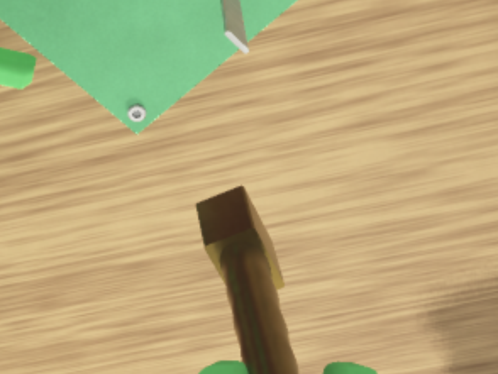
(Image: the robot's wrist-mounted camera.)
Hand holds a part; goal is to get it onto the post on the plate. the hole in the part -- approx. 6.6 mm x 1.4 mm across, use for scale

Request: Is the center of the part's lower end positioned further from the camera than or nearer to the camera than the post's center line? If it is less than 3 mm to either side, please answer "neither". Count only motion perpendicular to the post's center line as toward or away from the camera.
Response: neither

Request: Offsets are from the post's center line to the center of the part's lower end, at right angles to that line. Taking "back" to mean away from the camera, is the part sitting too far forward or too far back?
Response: too far forward

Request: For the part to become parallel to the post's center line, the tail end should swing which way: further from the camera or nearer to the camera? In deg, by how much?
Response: 4 degrees nearer

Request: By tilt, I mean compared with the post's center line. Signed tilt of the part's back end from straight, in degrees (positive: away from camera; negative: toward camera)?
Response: +4°

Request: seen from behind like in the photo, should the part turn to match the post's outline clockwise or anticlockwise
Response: anticlockwise

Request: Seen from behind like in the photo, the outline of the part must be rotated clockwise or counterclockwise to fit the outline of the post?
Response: counterclockwise

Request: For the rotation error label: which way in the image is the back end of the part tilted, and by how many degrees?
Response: Right, 5°

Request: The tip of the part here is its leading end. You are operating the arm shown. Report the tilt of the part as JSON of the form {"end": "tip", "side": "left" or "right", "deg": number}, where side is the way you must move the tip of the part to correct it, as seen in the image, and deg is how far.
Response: {"end": "tip", "side": "right", "deg": 5}

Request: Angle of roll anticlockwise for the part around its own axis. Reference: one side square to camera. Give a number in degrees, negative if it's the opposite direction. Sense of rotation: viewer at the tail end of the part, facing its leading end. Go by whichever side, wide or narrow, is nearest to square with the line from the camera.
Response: 11

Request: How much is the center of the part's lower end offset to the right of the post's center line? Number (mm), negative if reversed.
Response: -4.4

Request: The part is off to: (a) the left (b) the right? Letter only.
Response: a
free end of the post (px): (236, 42)
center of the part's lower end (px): (234, 222)
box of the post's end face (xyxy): [223, 30, 249, 54]
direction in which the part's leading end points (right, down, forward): [-0.06, -0.58, 0.81]

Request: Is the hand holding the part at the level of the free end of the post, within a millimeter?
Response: no
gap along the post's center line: 57.8 mm
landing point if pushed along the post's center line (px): (213, 38)
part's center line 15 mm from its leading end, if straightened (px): (242, 293)
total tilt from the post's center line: 7 degrees
